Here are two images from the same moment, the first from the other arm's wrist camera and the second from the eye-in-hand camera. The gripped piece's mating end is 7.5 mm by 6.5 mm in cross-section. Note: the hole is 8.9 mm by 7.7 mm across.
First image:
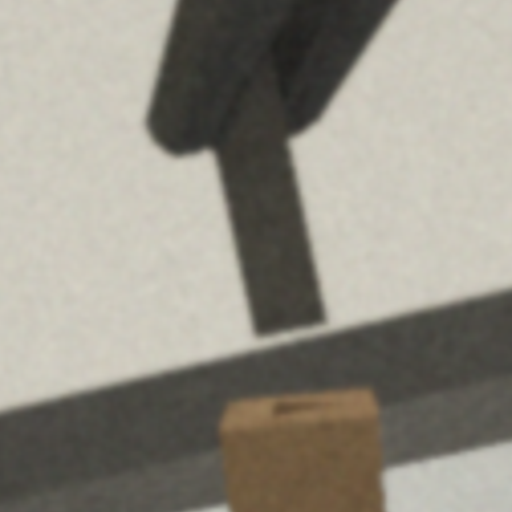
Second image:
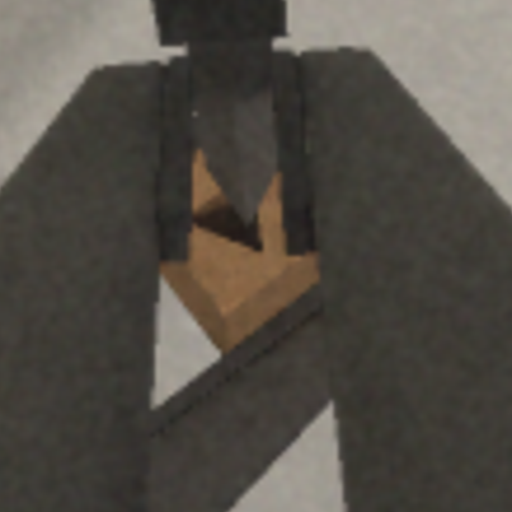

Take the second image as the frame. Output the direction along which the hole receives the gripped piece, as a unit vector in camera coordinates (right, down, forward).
[0.08, 0.43, 0.90]
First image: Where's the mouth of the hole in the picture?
(298, 406)
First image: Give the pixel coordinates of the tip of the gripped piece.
(293, 330)
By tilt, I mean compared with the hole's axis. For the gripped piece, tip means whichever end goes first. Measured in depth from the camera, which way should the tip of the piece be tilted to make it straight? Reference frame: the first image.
Away from the camera
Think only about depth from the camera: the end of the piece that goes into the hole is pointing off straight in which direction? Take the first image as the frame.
Toward the camera
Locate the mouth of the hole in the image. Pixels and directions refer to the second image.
(232, 214)
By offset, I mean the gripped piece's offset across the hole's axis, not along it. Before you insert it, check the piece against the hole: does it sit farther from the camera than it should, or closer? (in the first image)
Farther
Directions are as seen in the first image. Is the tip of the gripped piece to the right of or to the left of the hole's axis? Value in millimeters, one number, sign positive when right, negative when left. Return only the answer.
0.2
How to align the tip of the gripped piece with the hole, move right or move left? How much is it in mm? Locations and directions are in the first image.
left, 0.2 mm
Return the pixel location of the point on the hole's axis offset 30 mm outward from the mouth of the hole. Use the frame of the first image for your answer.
(268, 97)
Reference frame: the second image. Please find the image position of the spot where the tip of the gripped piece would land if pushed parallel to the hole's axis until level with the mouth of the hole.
(246, 205)
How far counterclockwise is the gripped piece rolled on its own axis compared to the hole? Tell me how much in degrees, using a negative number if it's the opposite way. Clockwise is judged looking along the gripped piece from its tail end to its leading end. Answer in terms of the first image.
-34
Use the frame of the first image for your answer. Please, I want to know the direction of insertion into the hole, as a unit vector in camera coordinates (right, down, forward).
[0.10, 0.98, 0.18]
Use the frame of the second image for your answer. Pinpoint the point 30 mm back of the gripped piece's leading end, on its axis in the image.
(228, 50)
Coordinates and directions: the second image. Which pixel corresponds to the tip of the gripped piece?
(245, 186)
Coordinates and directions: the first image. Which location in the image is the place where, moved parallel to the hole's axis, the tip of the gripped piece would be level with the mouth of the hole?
(300, 403)
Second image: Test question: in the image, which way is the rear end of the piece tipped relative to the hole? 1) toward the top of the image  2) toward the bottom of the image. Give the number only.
1
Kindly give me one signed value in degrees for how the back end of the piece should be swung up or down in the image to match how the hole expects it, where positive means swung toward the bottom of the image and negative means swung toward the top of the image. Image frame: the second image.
+7°
